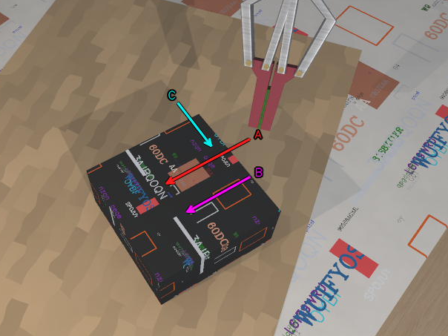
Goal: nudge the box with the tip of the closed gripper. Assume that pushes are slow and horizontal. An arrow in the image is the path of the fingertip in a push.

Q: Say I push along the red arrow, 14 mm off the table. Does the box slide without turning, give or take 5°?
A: No
